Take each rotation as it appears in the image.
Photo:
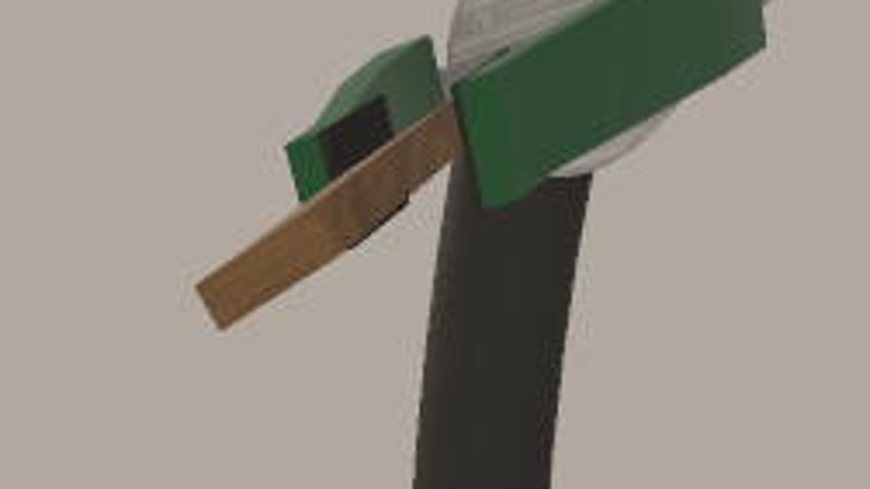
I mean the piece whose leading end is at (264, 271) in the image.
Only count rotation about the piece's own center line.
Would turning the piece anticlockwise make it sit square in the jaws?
no
